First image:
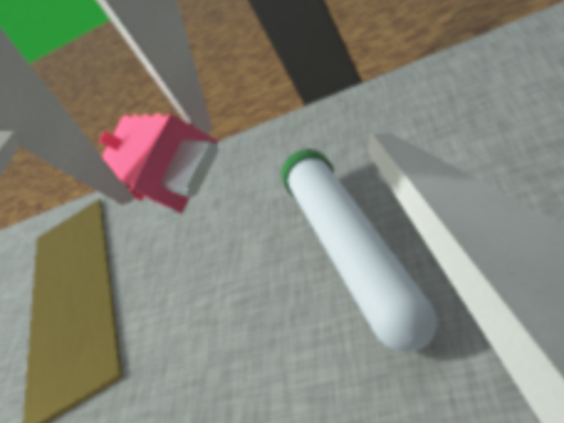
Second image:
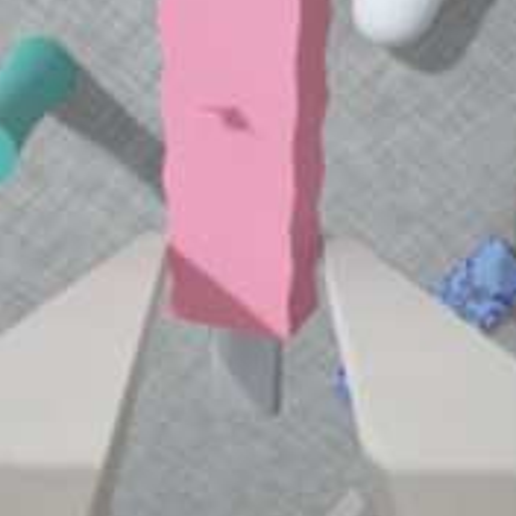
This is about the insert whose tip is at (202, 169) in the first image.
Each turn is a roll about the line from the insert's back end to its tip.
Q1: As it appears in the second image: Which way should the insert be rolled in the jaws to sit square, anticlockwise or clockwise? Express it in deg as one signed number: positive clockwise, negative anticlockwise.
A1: -23.1

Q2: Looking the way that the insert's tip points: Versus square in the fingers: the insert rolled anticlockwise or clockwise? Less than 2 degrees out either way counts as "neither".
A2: Clockwise

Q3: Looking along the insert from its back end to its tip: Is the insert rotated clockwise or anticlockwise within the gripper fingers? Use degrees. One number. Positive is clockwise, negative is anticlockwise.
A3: 23.1

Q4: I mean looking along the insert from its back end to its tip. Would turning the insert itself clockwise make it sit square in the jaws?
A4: No
